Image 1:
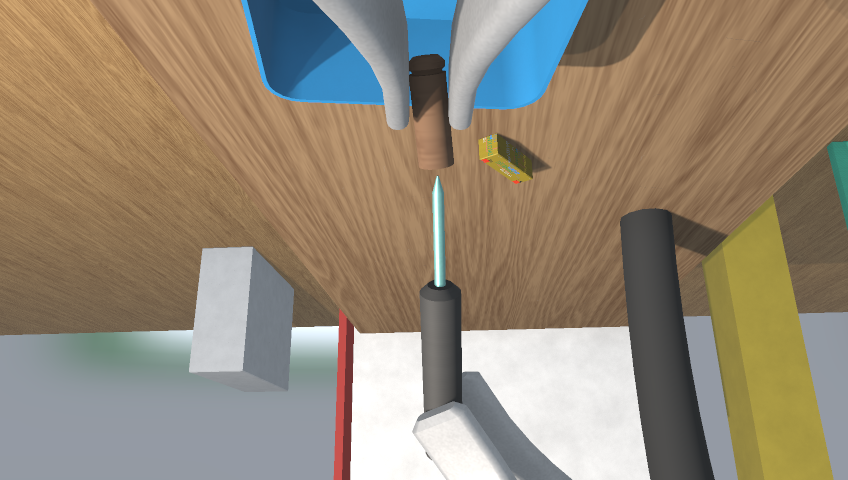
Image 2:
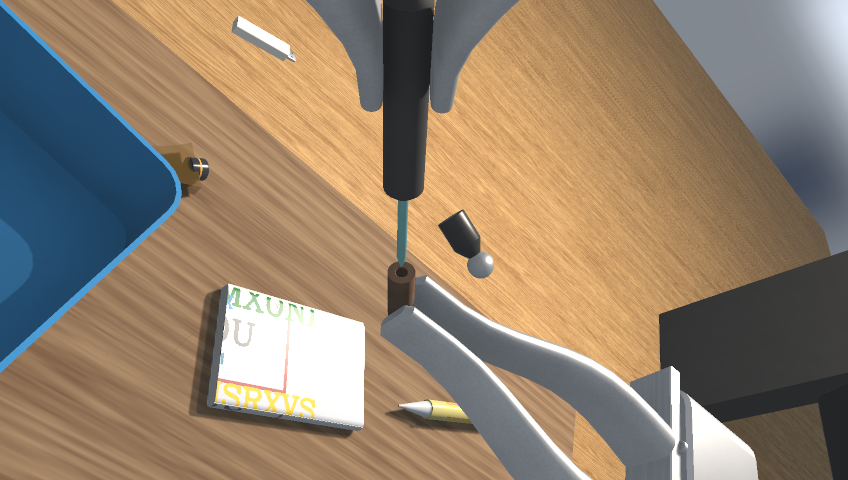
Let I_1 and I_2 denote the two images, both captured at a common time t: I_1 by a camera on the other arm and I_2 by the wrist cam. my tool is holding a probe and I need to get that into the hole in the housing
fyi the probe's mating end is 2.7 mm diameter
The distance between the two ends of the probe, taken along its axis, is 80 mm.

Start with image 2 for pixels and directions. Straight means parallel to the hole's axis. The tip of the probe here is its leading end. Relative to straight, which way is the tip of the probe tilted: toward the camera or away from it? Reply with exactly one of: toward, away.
toward
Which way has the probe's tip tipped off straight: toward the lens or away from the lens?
Toward the lens, by 4.4°.
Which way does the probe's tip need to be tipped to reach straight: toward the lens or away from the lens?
Away from the lens, by 4.4°.
